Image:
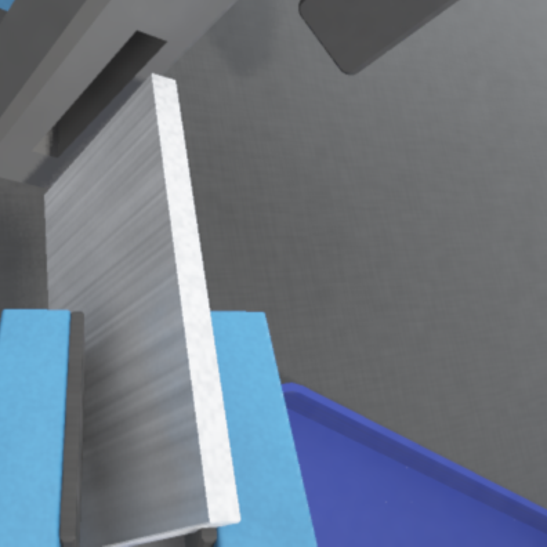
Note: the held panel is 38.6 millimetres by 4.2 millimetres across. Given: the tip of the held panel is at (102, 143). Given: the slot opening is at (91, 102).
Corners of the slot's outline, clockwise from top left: (136, 29), (167, 41), (57, 157), (31, 151)
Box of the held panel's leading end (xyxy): [44, 72, 175, 198]
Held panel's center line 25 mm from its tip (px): (114, 279)
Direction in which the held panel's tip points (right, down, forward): [-0.09, -0.88, 0.47]
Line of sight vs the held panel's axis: 56°
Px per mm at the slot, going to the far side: 3.3
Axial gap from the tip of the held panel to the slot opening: 7 mm
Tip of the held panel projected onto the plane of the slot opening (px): (102, 109)
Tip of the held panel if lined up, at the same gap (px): (91, 136)
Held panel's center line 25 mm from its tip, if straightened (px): (101, 282)

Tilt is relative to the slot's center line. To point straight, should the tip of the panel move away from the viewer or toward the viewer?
toward

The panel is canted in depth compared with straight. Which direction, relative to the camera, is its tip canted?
Away from the camera

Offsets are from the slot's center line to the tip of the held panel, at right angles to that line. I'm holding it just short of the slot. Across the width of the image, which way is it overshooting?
To the right.

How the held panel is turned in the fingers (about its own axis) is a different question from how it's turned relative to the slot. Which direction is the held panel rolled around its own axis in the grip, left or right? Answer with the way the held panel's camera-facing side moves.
Right

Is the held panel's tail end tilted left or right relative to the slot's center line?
Right

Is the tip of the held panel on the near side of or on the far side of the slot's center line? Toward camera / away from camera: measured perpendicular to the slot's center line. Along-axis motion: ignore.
Far side

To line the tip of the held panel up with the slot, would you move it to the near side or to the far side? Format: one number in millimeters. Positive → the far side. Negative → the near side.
-2
